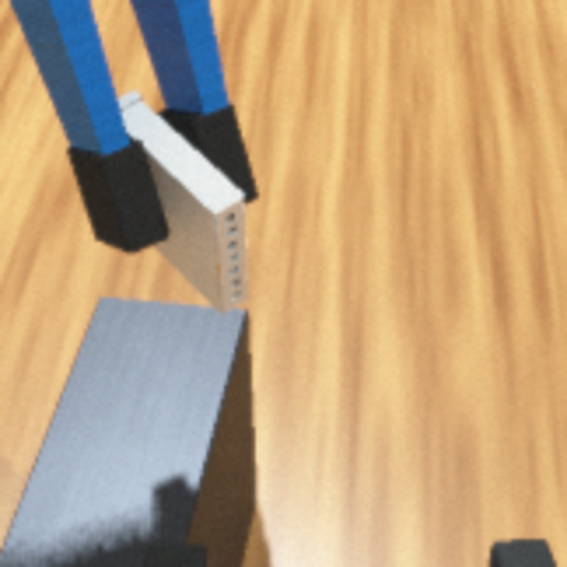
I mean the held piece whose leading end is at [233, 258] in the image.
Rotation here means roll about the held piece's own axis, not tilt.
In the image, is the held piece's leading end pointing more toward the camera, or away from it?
Toward

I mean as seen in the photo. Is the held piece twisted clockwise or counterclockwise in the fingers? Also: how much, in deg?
5° counterclockwise
